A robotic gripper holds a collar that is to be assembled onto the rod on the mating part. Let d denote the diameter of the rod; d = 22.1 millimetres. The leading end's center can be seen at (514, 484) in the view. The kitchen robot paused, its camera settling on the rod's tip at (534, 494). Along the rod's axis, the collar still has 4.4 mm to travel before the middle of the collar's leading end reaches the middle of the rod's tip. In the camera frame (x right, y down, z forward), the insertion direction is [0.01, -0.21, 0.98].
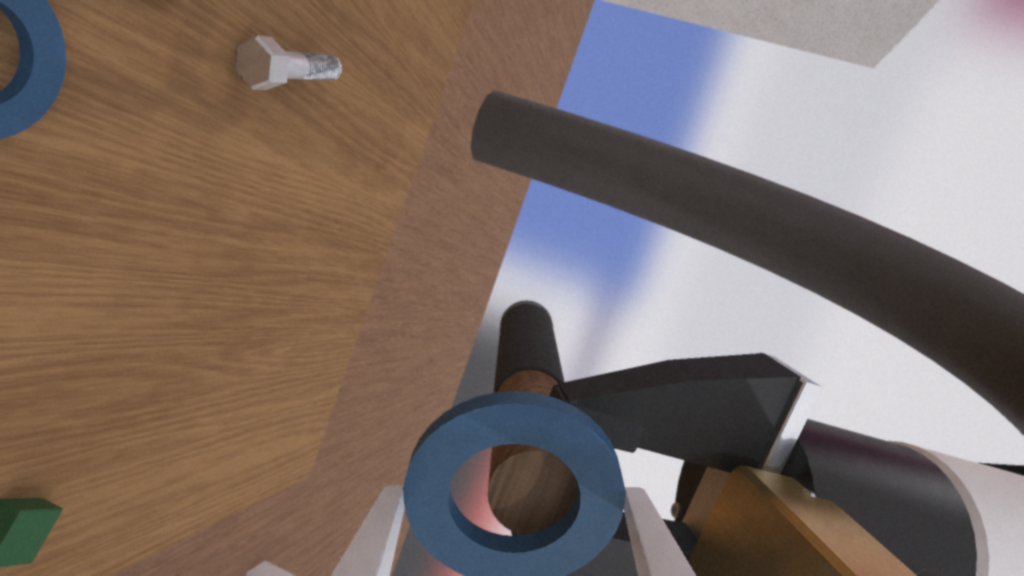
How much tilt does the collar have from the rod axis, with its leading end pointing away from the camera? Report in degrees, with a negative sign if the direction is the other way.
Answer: -8

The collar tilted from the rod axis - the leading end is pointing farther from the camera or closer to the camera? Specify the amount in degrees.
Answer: 8 degrees closer
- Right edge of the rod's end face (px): (582, 493)

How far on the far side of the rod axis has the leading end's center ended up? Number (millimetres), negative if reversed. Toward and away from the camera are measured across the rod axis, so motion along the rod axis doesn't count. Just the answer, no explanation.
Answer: -5.2

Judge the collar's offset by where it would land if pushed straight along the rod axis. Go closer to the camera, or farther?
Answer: Farther.
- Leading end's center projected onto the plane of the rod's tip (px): (514, 474)
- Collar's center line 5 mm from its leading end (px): (514, 499)
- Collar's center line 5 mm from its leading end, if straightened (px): (514, 496)
